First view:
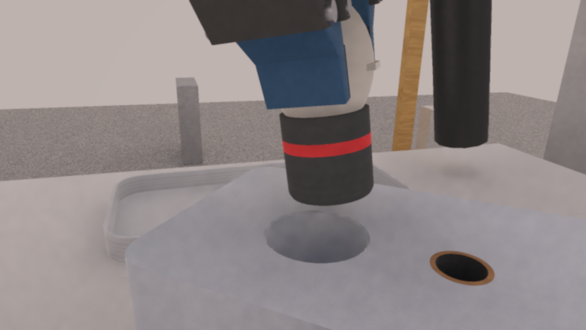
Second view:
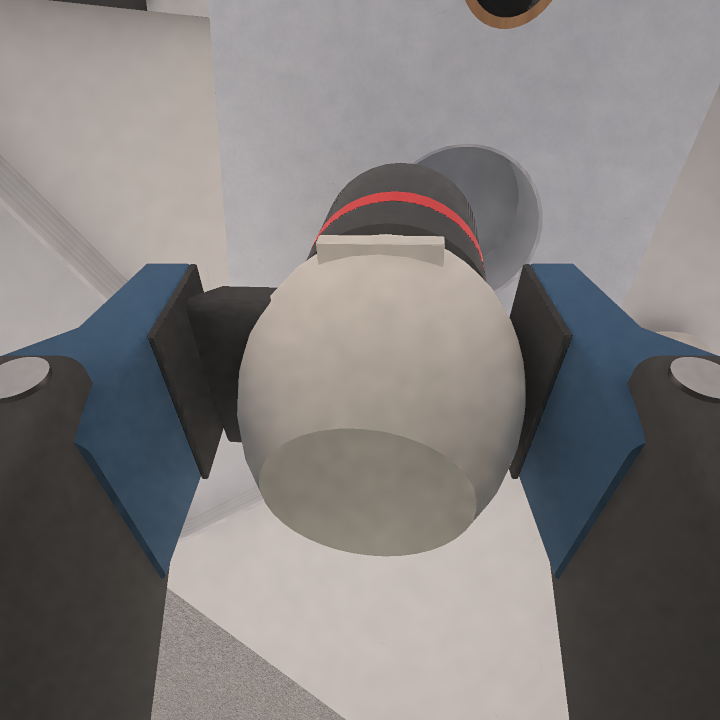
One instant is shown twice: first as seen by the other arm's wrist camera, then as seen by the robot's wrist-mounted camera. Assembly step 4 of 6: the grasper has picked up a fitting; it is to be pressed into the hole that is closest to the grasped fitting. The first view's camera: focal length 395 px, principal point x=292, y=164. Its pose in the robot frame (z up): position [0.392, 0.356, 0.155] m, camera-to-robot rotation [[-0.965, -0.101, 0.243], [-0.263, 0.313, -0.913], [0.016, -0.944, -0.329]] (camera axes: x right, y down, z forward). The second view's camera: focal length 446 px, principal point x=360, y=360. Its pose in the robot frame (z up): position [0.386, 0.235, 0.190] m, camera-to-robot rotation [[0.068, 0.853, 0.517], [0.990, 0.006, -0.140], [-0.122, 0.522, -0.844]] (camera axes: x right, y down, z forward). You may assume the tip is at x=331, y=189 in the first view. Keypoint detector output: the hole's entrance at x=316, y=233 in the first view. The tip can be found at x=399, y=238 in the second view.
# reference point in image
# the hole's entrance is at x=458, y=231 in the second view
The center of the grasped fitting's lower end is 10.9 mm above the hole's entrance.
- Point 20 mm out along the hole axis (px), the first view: x=318, y=176

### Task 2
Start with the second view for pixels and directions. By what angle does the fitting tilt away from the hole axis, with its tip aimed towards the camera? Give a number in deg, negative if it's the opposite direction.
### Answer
8

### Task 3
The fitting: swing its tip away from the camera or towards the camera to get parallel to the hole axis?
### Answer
Away
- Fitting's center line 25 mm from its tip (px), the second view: x=390, y=307
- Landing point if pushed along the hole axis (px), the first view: x=329, y=218
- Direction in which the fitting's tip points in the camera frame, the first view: [0.11, 0.95, 0.28]
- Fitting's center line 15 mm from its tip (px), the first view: x=327, y=148
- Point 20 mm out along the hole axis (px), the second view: x=465, y=262

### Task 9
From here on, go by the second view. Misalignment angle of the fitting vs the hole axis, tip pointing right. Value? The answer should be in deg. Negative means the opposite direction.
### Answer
1
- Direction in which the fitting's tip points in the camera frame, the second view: [0.12, -0.63, 0.76]
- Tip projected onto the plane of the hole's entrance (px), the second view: x=402, y=223

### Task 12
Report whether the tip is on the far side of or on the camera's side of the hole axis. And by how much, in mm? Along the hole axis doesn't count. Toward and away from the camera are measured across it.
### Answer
2.8 mm to the camera's side

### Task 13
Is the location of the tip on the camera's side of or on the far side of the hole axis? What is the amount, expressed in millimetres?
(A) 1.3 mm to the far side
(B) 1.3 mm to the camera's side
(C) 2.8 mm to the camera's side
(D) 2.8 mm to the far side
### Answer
C
